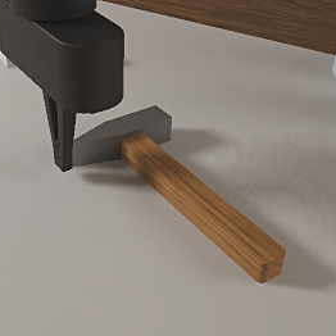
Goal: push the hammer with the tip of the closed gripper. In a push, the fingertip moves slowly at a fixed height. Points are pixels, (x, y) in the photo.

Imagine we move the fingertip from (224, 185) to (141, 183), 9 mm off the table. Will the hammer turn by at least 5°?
Yes.
